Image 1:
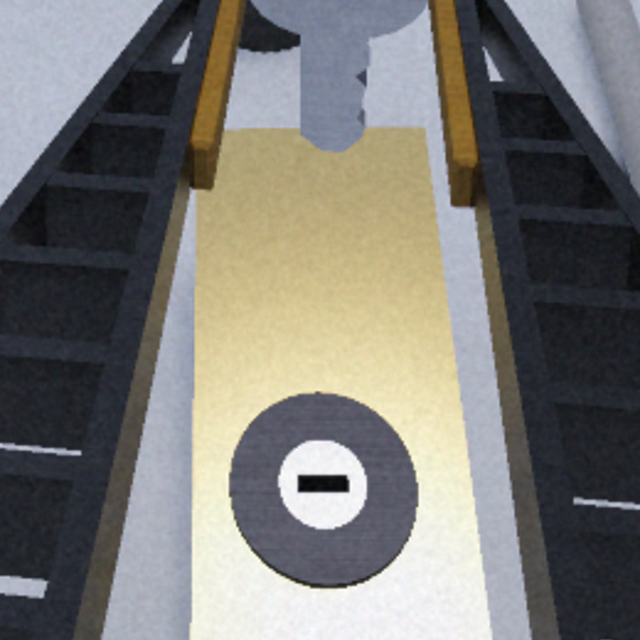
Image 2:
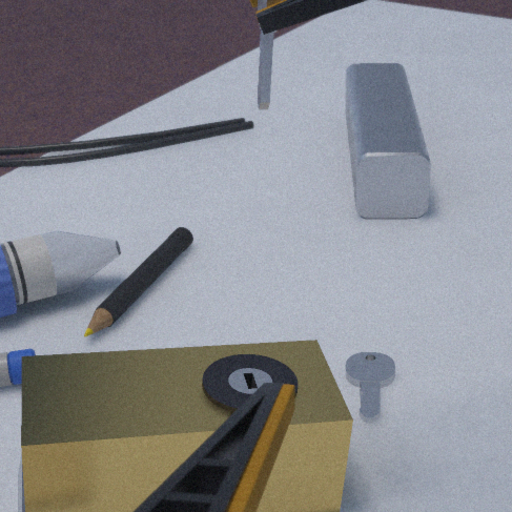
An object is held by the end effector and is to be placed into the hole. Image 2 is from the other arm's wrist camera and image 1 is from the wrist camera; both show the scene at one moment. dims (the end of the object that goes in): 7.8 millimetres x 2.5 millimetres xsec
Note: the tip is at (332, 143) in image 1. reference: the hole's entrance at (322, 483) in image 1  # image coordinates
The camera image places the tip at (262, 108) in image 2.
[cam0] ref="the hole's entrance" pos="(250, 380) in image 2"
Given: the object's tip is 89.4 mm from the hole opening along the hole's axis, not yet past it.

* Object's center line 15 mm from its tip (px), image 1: (335, 62)
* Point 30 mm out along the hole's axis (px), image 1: (325, 396)
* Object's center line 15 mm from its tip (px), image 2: (265, 53)
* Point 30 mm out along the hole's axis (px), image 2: (257, 298)
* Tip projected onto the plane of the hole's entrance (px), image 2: (242, 381)
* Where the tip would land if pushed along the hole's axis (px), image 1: (322, 467)

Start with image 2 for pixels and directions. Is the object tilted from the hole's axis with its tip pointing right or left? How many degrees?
1° right

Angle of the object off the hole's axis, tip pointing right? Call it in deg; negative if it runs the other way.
1

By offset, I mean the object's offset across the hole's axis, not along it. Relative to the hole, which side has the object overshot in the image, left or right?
Left

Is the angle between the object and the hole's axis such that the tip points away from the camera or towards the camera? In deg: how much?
0°

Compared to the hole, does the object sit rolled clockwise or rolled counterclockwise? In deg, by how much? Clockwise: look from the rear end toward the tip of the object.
5° clockwise
